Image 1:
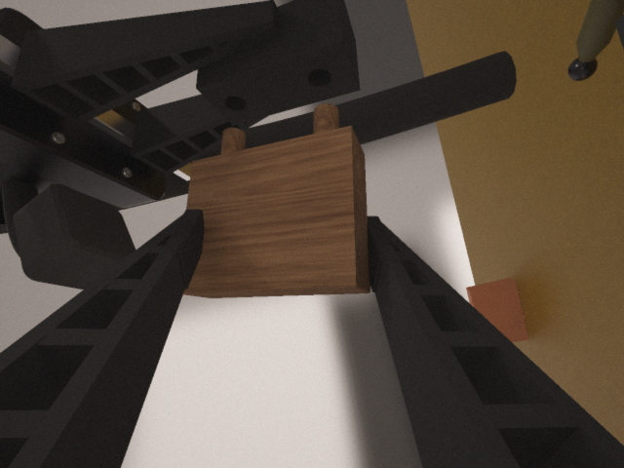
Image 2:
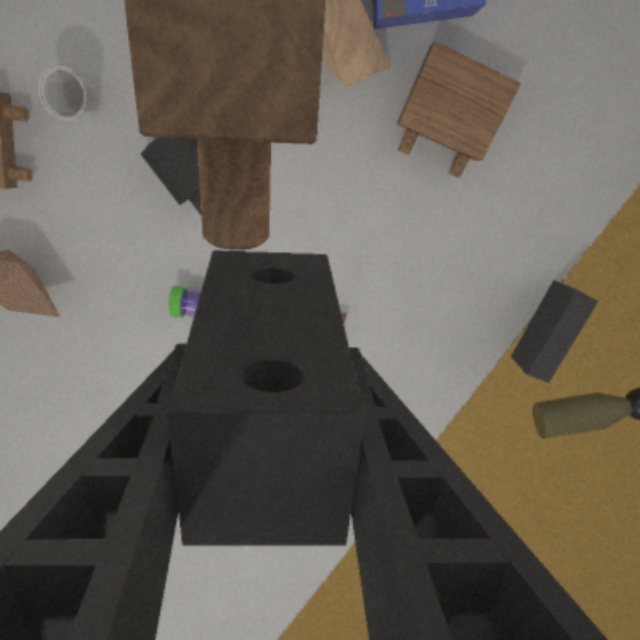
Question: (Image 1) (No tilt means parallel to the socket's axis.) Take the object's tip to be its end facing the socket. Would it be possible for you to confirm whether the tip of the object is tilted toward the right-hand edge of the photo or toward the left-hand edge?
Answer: It is tilted toward the right-hand edge.

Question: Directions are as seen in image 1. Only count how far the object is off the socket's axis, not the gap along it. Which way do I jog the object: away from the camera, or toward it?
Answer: away

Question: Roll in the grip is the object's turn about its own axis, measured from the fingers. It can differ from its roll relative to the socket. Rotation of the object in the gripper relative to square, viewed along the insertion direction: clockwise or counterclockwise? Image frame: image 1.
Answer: Counterclockwise

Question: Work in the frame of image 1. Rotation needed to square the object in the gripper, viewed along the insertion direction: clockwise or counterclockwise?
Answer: Clockwise

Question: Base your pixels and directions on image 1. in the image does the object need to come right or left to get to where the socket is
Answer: left

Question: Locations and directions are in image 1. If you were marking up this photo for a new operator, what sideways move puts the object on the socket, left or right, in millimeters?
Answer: Left, 1 mm
